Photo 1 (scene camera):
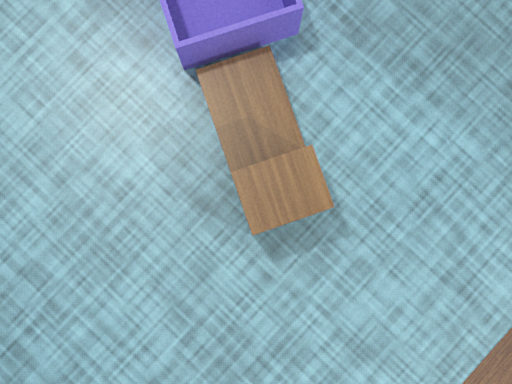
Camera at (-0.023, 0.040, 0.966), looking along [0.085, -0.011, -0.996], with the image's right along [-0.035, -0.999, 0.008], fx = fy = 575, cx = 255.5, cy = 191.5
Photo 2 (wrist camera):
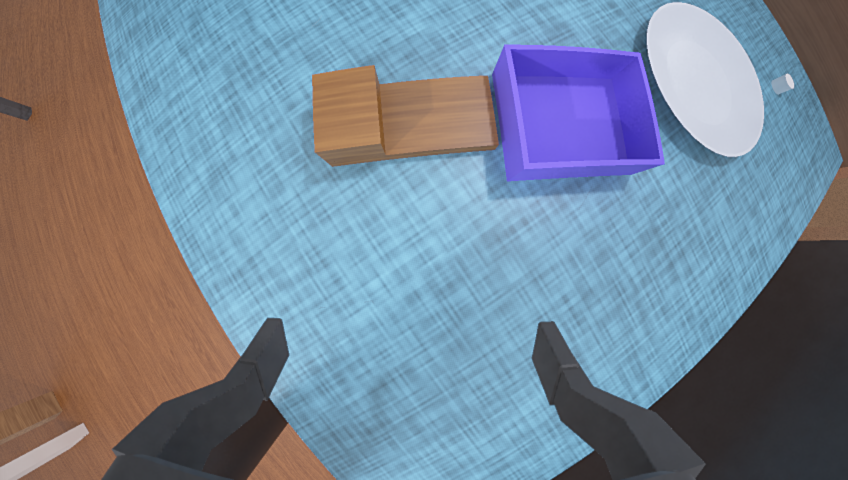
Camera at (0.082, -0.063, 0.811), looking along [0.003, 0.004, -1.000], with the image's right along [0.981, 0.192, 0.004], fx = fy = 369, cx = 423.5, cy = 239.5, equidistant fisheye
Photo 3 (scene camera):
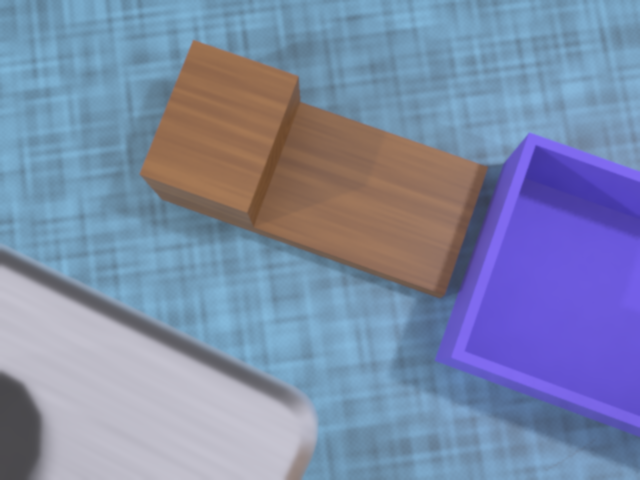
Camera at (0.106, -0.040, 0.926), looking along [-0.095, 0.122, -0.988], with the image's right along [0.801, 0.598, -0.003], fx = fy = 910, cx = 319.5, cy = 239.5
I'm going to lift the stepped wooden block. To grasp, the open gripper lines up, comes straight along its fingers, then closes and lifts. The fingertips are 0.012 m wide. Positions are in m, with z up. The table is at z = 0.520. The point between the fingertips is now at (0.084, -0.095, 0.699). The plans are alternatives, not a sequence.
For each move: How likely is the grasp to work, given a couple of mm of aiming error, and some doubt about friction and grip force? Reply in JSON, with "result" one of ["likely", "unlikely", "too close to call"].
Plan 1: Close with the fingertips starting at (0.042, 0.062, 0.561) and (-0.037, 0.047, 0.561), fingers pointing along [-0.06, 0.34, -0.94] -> {"result": "too close to call"}
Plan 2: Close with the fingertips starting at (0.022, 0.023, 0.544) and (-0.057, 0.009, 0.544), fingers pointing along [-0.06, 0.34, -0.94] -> {"result": "unlikely"}
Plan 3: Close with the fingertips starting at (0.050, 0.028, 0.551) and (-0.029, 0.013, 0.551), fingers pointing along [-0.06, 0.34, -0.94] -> {"result": "likely"}
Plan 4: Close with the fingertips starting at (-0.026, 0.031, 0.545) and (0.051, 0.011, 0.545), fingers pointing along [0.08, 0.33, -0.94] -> {"result": "likely"}
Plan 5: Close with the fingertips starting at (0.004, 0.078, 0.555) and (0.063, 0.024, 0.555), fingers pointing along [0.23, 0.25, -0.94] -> {"result": "unlikely"}
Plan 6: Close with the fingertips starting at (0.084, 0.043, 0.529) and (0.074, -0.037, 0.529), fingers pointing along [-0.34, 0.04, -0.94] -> {"result": "unlikely"}
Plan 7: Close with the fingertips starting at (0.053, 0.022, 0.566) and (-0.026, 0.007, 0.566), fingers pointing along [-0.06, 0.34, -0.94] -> {"result": "likely"}
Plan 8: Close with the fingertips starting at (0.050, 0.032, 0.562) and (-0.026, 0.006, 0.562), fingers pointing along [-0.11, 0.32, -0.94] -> {"result": "likely"}
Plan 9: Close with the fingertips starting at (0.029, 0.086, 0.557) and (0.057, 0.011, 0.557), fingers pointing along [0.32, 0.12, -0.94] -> {"result": "unlikely"}
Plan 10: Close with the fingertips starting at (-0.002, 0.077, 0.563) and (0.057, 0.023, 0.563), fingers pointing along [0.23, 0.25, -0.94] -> {"result": "unlikely"}
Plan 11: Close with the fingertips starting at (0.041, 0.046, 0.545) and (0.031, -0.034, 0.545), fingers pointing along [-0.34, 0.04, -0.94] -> {"result": "unlikely"}
